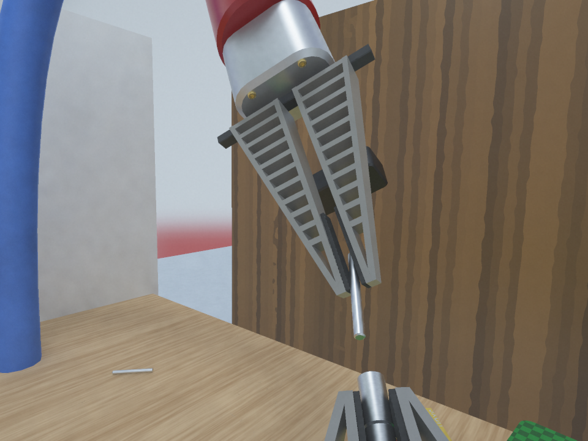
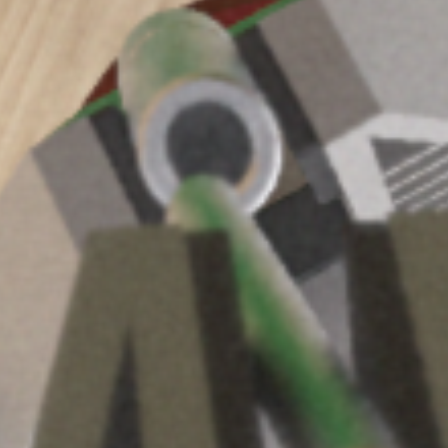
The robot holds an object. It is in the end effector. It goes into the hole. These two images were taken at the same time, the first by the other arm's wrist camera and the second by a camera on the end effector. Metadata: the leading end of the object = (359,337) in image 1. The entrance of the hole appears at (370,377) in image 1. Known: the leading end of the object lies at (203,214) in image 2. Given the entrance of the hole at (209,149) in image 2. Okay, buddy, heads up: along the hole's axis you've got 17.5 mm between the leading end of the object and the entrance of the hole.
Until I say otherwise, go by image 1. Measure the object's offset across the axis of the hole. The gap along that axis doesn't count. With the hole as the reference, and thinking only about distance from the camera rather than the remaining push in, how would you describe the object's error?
Further from the camera than the target
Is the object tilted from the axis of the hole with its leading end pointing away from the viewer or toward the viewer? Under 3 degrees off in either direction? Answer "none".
none
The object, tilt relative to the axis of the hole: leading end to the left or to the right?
Left
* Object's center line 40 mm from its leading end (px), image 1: (353,264)
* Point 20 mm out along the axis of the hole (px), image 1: (362,330)
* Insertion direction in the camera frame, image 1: [-0.01, 0.61, -0.80]
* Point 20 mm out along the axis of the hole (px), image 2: (242,232)
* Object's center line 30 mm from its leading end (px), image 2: (299,381)
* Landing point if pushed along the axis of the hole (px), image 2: (179,142)
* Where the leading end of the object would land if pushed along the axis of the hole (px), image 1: (366,379)
